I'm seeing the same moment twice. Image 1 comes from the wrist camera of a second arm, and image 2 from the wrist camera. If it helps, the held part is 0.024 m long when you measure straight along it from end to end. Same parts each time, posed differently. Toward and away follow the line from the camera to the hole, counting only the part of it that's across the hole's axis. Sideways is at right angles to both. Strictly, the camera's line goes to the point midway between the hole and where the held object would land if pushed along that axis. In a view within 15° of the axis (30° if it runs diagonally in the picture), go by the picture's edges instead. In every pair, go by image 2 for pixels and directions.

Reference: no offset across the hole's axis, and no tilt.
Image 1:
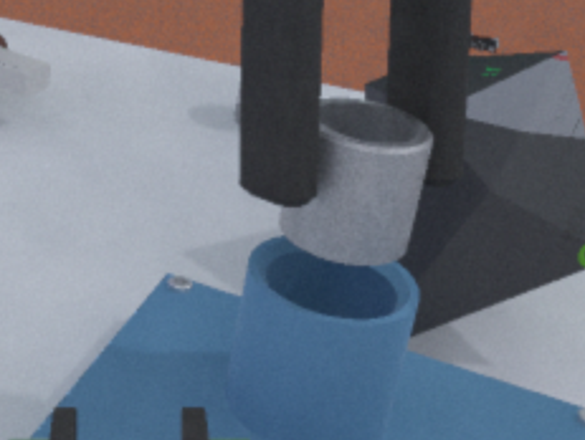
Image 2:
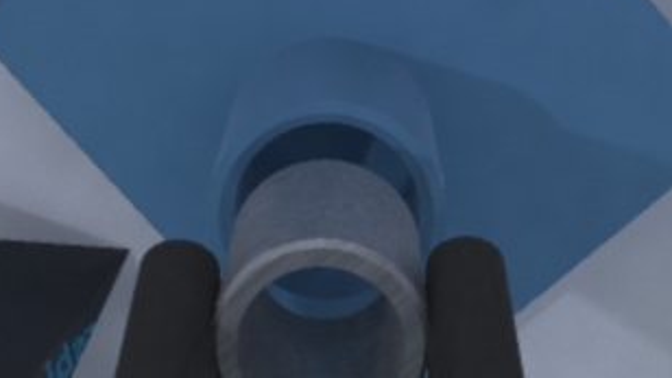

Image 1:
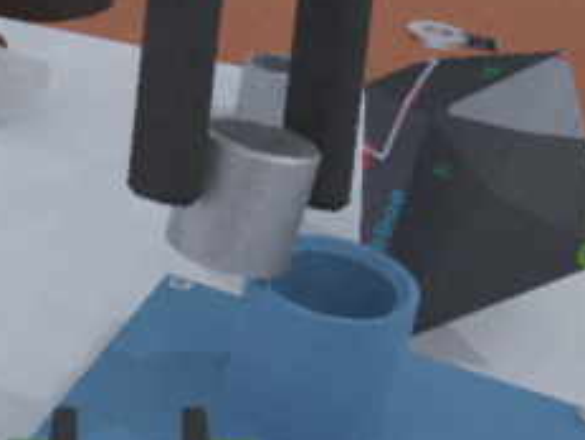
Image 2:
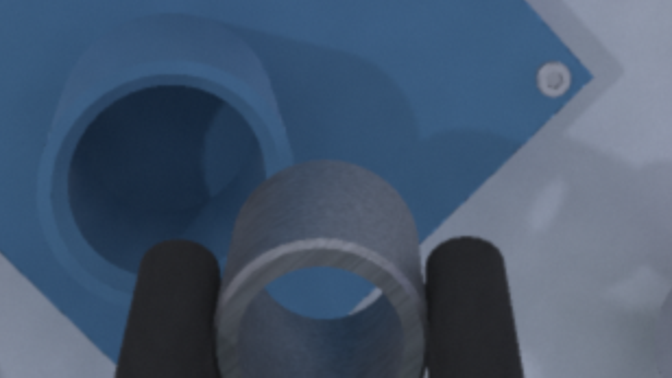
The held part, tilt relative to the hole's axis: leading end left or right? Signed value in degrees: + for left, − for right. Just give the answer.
-9

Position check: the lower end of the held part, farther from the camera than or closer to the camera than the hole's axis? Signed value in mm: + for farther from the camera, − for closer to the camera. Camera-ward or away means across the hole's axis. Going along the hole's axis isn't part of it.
+11

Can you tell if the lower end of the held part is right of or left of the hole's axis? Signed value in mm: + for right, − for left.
+19

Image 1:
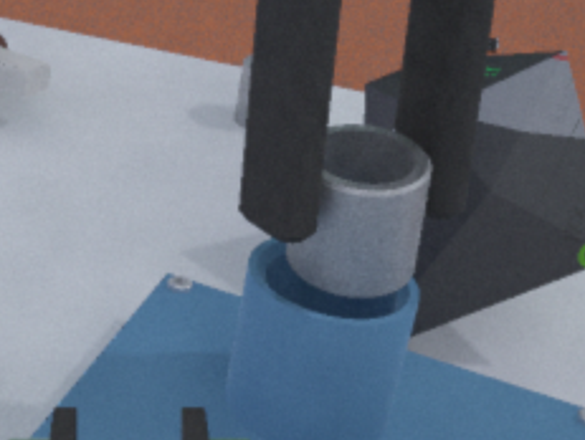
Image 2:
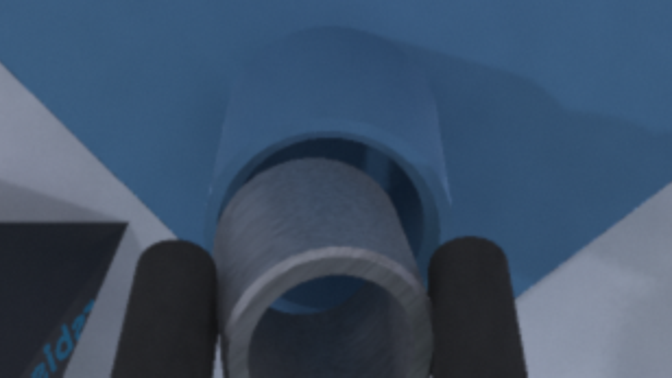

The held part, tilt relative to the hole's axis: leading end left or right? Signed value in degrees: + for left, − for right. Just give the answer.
+8

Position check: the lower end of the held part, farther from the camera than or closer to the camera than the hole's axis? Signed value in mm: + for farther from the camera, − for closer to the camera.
-1

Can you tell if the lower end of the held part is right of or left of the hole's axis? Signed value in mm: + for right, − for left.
-3

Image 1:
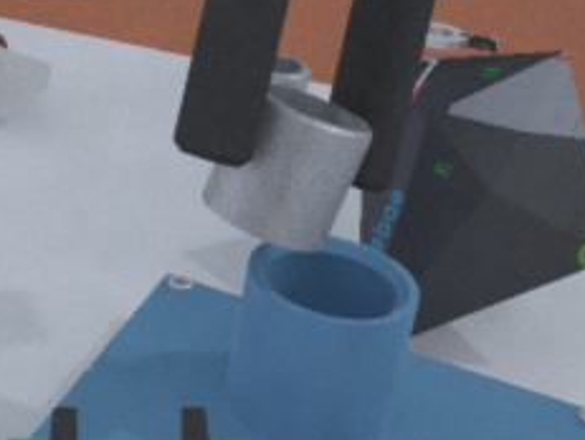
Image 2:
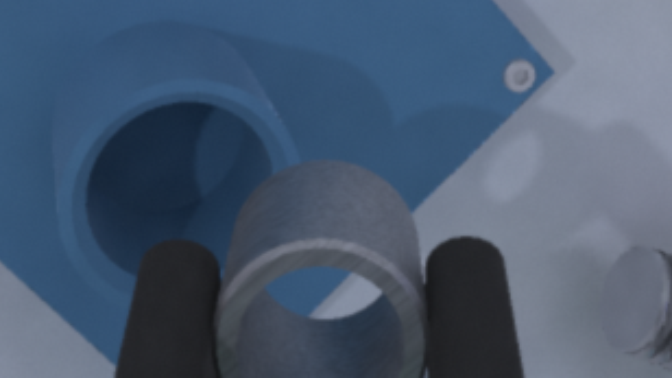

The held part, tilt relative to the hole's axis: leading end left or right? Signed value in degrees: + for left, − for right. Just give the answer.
-14

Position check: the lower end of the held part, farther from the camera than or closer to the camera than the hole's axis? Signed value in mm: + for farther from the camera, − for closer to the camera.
+10

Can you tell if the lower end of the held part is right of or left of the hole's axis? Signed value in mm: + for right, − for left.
+14

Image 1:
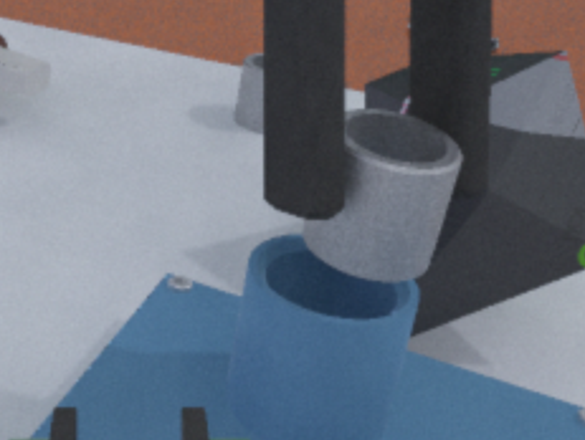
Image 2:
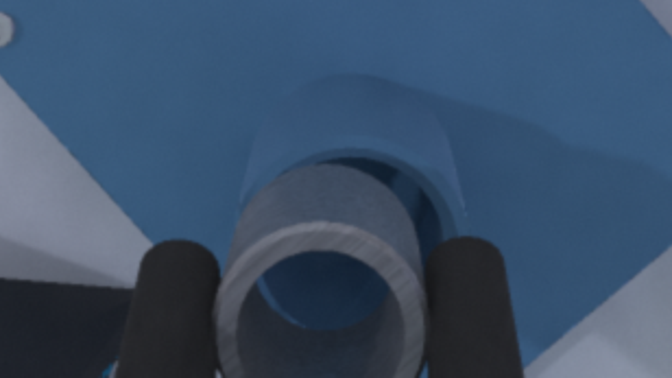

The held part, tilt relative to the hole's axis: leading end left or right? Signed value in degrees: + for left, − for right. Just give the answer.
0

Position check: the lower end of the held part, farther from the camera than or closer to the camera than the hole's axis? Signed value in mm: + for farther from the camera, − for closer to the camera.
-3

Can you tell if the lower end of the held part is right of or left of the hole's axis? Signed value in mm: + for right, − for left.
-4
